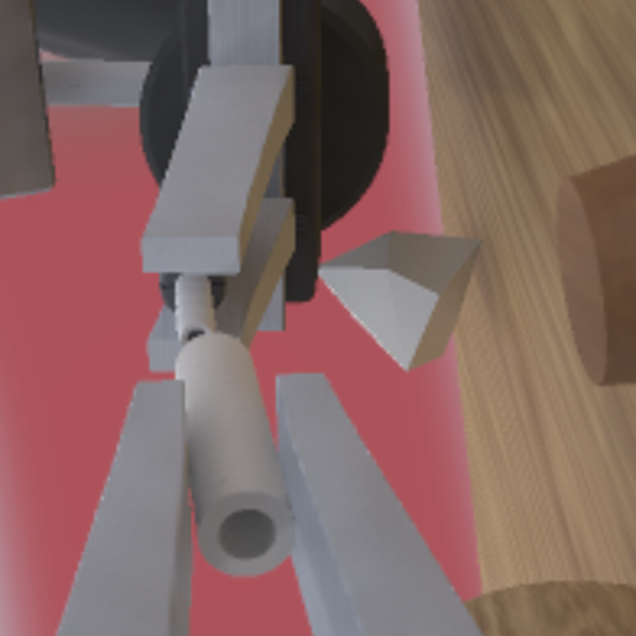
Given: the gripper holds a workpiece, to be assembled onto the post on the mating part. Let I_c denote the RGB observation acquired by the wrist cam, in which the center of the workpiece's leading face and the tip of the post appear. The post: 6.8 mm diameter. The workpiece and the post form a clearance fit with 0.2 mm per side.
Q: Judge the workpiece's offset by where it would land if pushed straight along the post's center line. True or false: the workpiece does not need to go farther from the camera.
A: False
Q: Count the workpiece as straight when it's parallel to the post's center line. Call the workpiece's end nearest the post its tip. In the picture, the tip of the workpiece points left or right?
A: left
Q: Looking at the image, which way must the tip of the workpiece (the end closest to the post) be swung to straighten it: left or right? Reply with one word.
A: right
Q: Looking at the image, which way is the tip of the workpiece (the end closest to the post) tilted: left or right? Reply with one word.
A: left
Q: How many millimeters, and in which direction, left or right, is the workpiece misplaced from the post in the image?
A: 2.3 mm, right
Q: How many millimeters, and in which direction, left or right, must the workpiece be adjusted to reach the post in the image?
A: 2.3 mm, left
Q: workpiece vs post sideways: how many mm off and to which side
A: 2.3 mm, right
